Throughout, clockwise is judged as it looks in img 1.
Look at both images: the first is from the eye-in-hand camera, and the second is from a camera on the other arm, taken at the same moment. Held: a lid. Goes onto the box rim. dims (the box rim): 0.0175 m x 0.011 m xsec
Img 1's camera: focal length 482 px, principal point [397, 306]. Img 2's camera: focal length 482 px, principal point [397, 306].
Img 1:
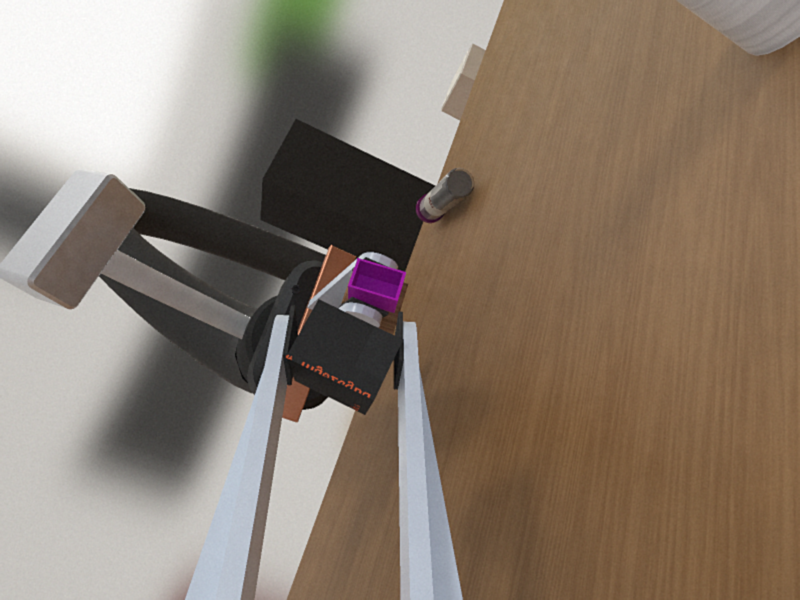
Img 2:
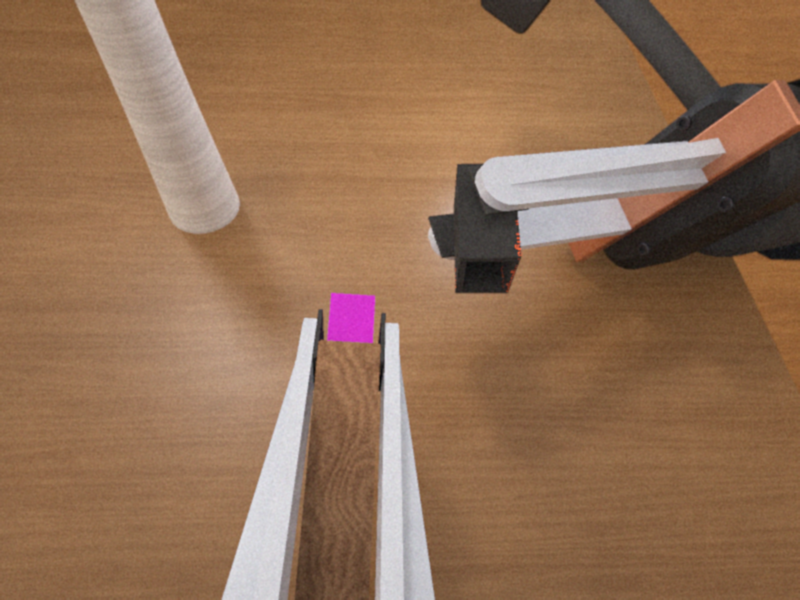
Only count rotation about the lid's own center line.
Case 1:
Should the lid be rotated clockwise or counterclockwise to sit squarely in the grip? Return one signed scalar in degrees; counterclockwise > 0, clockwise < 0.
+23

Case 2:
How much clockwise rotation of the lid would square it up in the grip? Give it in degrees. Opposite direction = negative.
-23

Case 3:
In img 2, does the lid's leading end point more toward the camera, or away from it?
Toward
